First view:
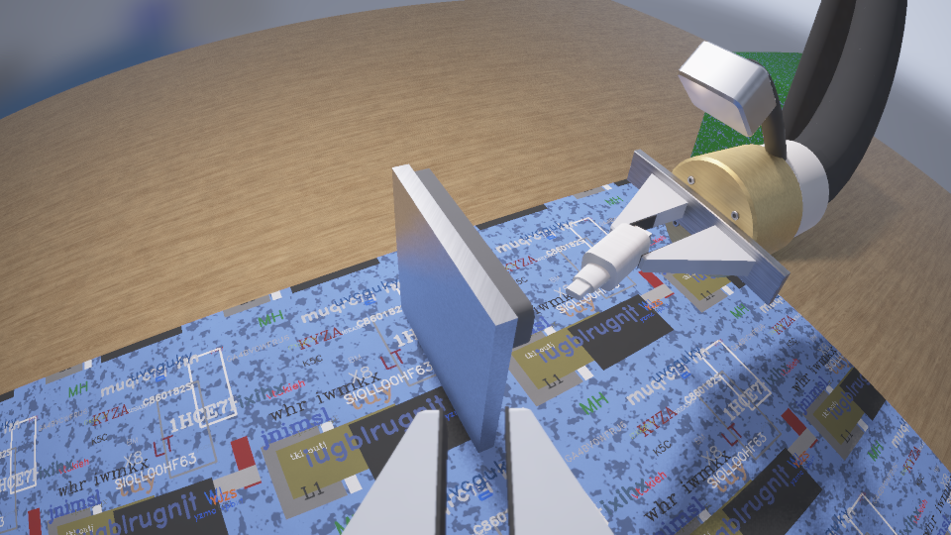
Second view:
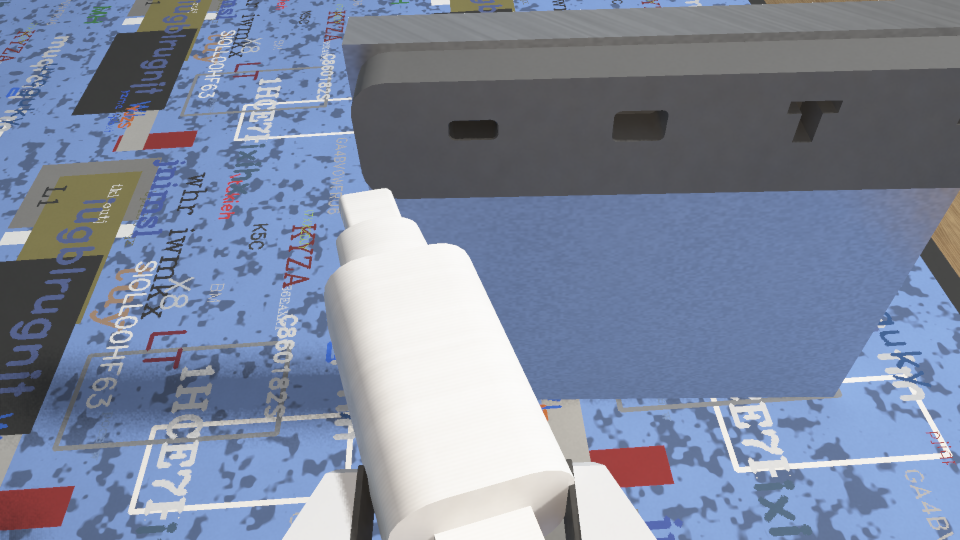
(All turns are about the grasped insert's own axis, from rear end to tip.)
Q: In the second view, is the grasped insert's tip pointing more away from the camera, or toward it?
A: away
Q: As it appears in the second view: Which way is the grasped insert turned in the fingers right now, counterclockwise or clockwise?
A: clockwise
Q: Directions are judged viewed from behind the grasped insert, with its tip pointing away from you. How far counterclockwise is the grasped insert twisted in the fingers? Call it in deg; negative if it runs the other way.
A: -6
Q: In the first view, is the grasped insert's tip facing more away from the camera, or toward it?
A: toward
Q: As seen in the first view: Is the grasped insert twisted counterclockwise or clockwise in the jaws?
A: counterclockwise
